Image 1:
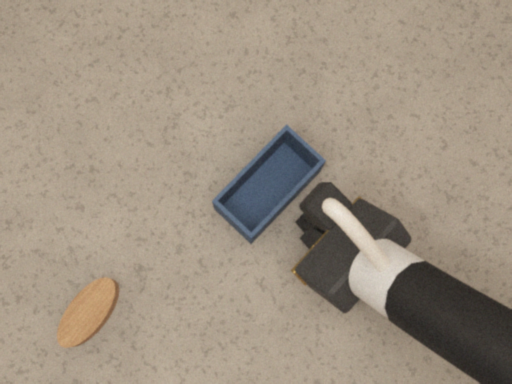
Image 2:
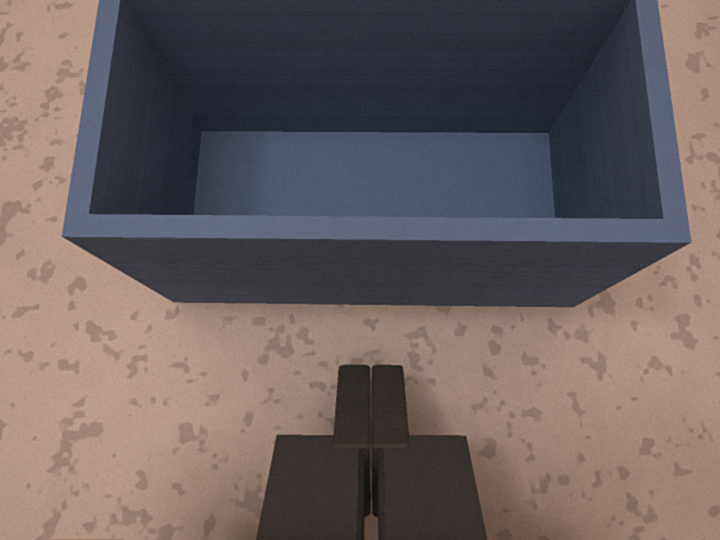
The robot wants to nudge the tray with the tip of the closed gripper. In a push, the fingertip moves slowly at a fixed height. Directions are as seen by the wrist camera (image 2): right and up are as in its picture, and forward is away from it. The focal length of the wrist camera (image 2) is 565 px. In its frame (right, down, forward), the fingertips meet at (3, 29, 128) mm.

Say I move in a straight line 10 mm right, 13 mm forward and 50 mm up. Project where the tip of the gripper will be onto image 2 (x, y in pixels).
(409, 187)

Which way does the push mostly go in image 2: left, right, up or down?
up

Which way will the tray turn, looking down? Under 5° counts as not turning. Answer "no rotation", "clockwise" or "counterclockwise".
counterclockwise
